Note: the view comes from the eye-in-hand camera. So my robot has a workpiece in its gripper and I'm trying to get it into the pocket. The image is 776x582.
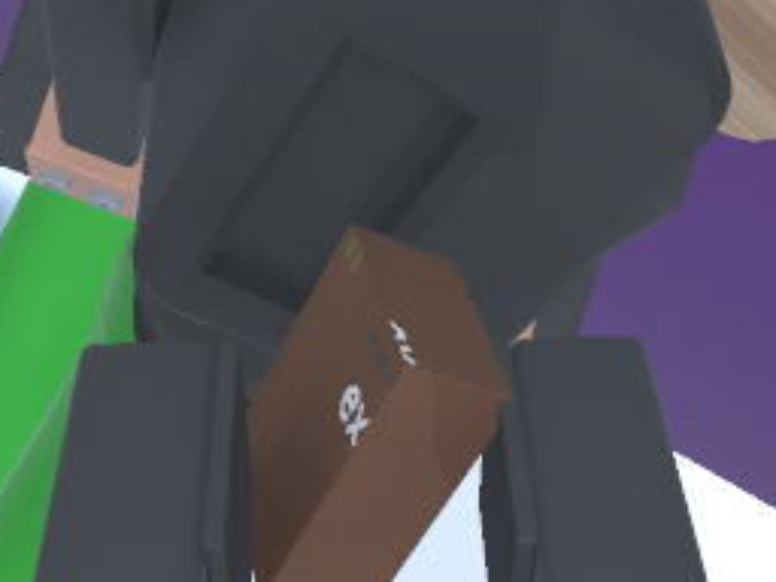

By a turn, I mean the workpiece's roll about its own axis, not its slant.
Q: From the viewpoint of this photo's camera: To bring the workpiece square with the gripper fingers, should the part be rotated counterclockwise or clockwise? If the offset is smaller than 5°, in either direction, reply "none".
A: counterclockwise
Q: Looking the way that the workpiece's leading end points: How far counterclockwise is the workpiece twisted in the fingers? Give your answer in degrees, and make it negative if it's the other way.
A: -29
